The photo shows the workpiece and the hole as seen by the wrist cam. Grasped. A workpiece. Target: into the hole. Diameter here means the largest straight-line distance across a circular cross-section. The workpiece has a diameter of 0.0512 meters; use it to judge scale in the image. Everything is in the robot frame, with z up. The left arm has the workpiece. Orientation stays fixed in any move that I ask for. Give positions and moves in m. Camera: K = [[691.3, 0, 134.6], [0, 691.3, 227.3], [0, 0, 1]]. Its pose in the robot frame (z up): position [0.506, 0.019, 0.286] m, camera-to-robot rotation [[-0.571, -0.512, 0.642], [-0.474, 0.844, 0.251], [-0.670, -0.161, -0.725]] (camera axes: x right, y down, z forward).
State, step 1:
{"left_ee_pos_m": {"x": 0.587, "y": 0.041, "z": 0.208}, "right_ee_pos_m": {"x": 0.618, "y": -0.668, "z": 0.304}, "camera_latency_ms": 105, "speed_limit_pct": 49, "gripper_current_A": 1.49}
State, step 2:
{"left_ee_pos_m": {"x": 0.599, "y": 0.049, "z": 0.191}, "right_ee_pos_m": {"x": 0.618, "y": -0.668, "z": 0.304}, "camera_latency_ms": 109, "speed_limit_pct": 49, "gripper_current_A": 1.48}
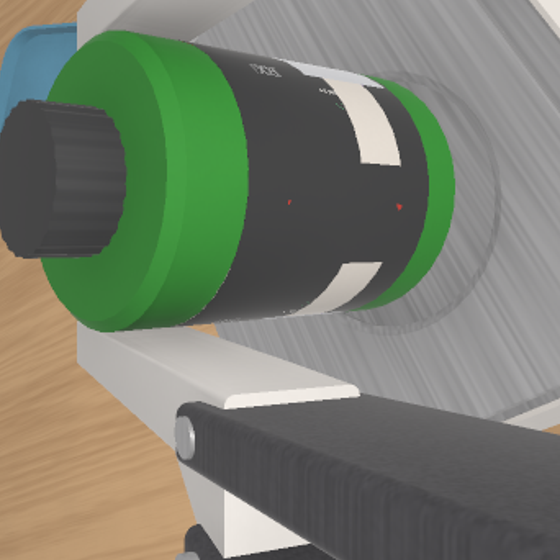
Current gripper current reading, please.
1.48 A
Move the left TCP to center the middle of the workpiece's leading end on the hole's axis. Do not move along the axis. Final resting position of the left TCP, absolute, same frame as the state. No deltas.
{"x": 0.600, "y": 0.051, "z": 0.190}
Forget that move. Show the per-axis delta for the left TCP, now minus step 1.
{"x": 0.012, "y": 0.008, "z": -0.017}
